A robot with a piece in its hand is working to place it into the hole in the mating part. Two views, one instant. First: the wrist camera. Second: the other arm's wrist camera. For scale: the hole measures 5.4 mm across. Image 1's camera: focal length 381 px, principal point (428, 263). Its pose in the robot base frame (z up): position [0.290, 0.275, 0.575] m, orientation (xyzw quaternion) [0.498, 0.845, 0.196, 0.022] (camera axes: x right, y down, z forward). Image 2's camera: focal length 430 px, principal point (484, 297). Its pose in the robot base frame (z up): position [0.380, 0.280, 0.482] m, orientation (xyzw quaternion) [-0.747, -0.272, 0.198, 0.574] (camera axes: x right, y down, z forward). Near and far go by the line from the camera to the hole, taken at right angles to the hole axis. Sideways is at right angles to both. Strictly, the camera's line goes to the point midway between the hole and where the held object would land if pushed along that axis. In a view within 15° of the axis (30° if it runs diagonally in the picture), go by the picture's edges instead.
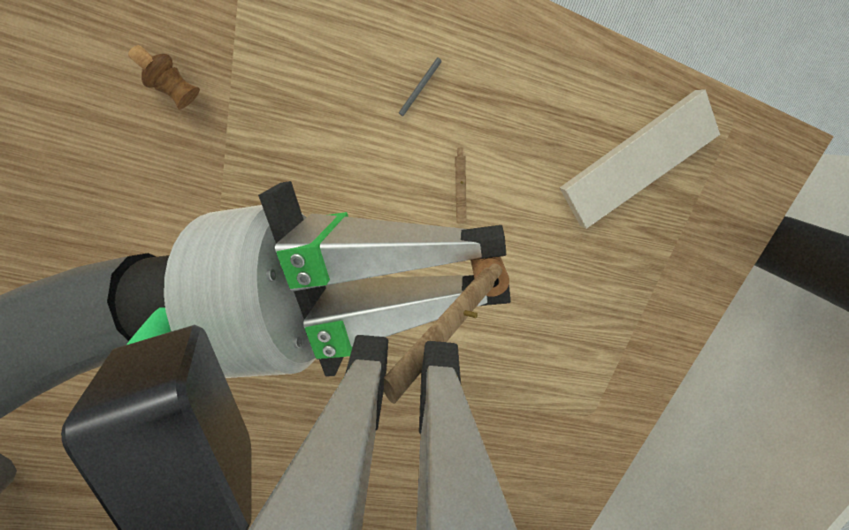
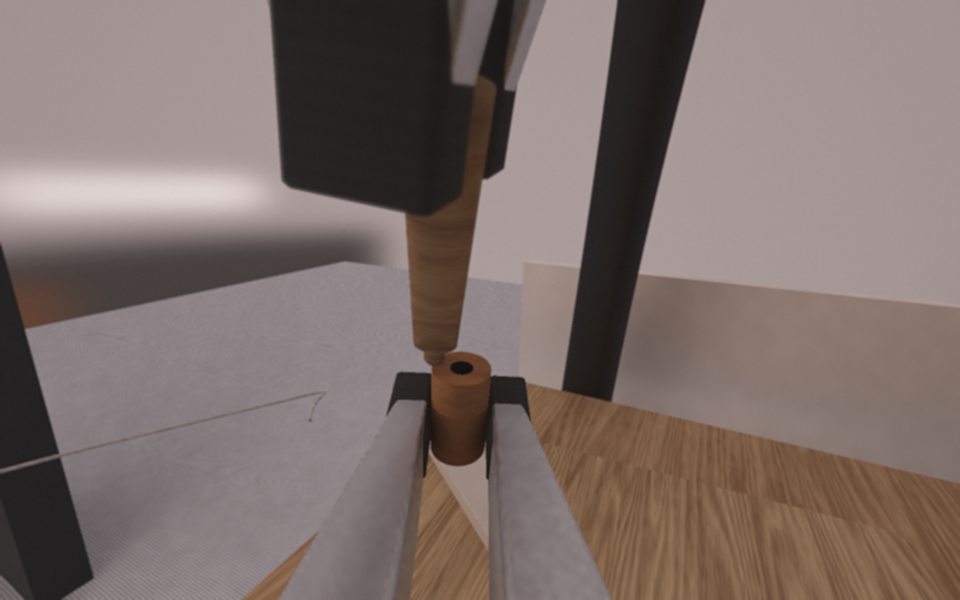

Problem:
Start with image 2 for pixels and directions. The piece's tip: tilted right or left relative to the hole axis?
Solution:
left
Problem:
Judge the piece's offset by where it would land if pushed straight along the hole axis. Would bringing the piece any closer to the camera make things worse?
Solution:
No
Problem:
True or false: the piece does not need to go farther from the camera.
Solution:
True
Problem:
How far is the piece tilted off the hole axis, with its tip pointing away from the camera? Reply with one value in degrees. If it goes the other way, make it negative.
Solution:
35
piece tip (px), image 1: (496, 269)
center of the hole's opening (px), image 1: (492, 281)
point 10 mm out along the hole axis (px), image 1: (496, 294)
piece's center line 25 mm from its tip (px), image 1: (465, 304)
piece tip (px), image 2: (434, 356)
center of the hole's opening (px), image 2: (461, 367)
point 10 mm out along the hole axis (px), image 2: (463, 329)
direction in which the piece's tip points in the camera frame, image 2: [-0.12, 0.50, 0.86]
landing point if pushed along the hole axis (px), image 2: (434, 361)
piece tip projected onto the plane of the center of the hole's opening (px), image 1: (495, 267)
